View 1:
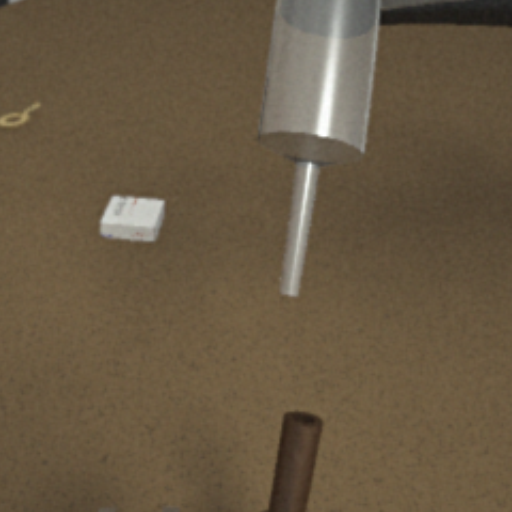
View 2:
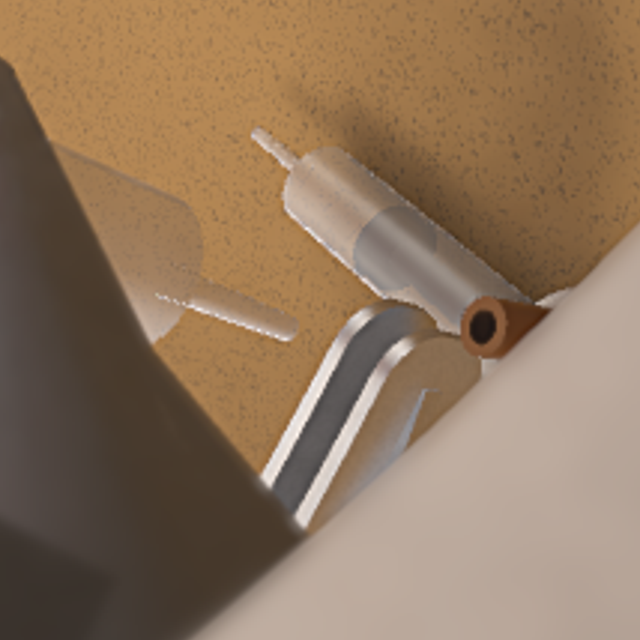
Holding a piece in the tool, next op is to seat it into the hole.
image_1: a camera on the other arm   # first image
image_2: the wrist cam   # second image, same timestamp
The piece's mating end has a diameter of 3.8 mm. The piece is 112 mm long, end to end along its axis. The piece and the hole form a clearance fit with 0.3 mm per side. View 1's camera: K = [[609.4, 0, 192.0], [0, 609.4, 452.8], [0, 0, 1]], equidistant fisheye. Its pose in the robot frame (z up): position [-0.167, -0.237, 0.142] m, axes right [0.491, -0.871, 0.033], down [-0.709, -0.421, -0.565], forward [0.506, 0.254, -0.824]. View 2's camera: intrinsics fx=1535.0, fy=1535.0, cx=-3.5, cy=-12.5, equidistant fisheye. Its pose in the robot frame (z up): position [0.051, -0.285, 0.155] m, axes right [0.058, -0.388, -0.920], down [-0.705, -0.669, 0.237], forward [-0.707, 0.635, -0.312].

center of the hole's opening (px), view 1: (303, 418)
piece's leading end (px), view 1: (288, 295)
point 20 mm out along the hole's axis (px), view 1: (320, 311)
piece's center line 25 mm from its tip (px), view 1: (310, 143)
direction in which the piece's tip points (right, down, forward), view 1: [-0.14, 0.95, 0.27]
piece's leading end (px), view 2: (288, 328)
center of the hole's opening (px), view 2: (482, 326)
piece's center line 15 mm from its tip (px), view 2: (201, 294)
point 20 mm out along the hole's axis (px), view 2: (366, 308)
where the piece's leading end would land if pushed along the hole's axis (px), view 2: (426, 348)
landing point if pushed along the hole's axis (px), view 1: (269, 429)
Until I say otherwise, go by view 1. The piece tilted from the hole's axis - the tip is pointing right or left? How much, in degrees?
1° left
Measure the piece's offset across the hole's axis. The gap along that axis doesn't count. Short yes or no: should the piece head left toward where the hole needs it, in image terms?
No
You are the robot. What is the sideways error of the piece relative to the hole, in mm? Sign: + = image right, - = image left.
-5.6 mm
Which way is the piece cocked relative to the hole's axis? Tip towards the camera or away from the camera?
towards
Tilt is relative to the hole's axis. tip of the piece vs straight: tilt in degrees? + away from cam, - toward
-11°
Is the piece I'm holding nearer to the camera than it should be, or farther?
It's nearer than it should be.
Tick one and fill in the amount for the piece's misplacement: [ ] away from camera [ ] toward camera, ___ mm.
Toward camera, 7.6 mm
